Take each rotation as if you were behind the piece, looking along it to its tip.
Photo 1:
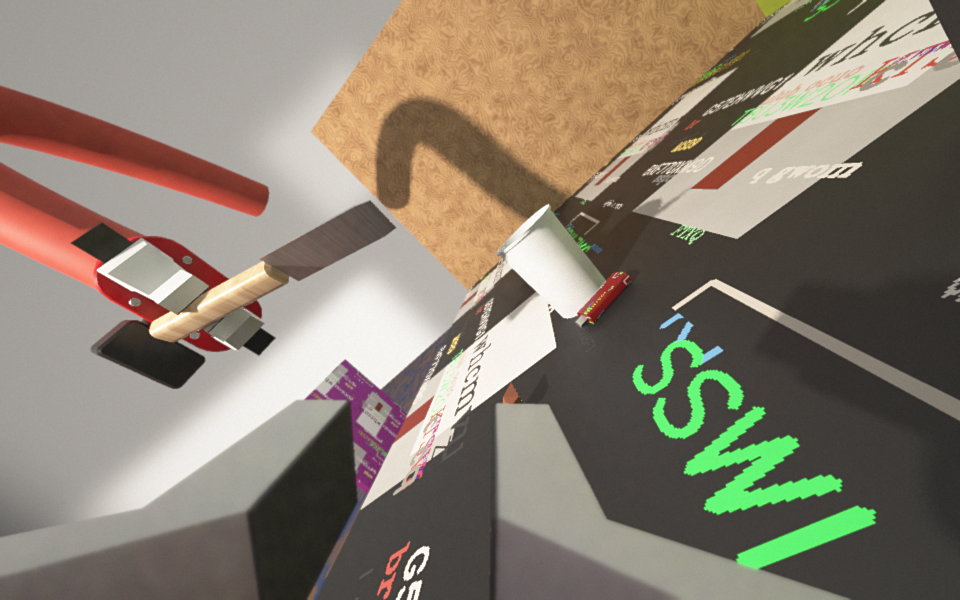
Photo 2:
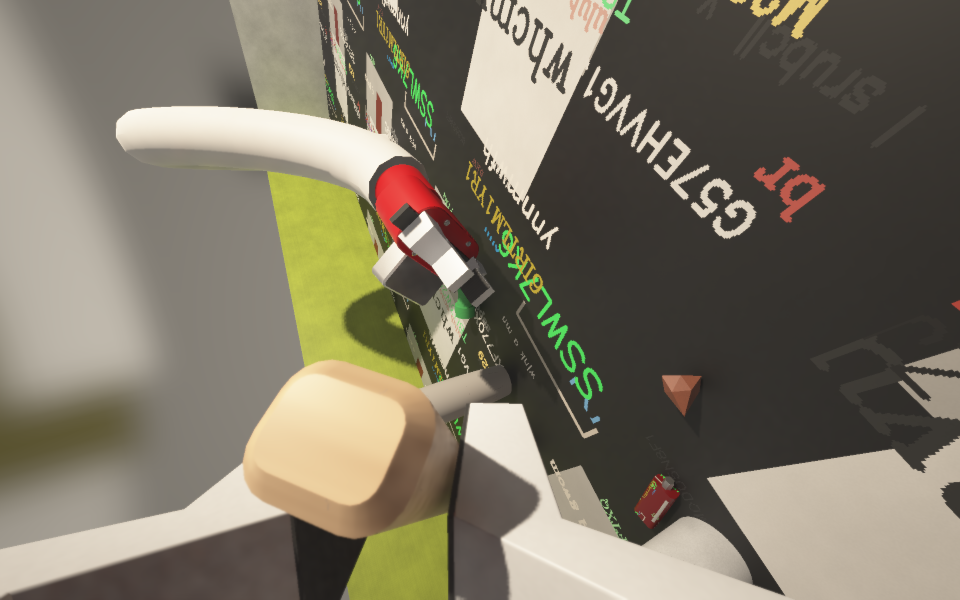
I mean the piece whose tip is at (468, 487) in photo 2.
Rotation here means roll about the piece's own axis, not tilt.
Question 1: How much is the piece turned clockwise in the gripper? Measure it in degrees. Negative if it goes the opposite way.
+17
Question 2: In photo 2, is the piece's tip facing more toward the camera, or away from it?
Away
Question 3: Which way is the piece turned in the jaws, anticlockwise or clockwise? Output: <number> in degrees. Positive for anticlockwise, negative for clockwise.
-17
